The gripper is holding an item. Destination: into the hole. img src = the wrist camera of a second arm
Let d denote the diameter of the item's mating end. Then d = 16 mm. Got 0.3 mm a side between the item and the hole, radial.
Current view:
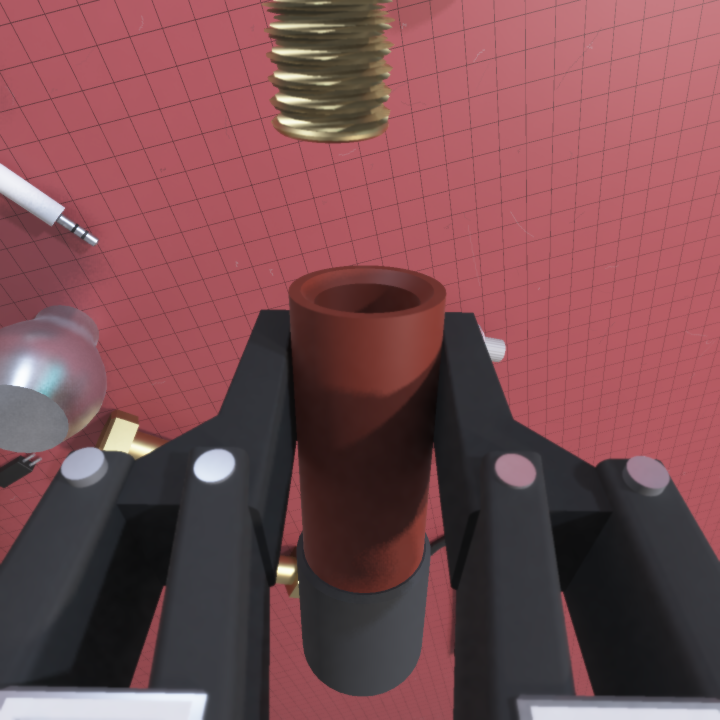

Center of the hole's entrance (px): (367, 288)
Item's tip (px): (331, 127)
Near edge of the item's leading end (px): (329, 143)
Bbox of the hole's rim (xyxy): [313, 272, 421, 307]
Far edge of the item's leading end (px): (332, 114)
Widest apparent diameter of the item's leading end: 108 px
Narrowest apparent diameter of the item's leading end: 29 px
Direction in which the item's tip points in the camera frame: [-0.02, 0.78, 0.62]
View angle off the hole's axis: 71 degrees
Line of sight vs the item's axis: 76 degrees
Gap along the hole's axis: 22.7 mm
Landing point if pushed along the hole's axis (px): (333, 288)
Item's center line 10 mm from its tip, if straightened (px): (329, 40)

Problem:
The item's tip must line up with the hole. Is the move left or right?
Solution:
Right

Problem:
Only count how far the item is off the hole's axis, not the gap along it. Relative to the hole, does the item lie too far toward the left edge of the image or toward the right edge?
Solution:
It lies too far toward the left edge.

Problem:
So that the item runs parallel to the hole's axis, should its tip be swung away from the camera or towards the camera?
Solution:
Towards
